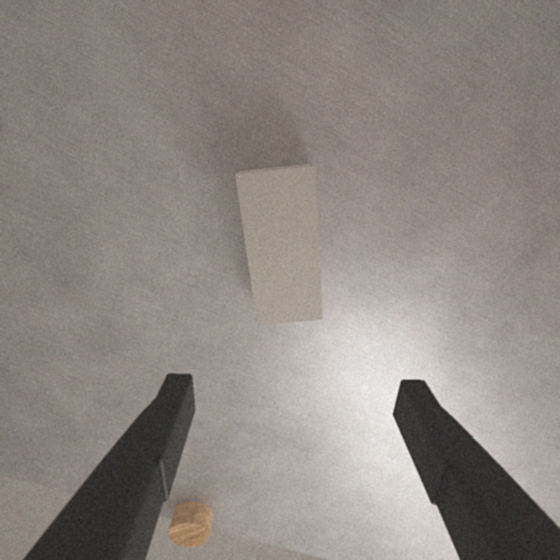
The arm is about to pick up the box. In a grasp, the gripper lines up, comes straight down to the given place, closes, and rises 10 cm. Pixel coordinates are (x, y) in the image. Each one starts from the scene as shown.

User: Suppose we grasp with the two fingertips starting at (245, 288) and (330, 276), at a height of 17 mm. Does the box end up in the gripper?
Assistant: Yes.

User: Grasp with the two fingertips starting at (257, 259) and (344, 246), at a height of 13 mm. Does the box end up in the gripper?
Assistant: No.

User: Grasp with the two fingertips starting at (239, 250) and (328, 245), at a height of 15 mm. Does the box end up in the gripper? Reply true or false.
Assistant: true

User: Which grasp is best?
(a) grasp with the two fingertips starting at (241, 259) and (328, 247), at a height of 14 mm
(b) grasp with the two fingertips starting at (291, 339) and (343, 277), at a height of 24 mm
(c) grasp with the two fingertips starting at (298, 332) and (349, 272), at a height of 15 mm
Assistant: (a)

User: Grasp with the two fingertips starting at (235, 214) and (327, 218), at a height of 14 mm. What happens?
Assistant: It's held firmly, and lifts cleanly.

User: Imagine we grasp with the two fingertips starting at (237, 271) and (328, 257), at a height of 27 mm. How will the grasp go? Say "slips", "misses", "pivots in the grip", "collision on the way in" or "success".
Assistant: success

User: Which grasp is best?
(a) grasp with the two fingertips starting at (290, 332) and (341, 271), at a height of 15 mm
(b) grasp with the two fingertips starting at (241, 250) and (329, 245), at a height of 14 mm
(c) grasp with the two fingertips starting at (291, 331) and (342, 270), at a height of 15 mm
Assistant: (b)
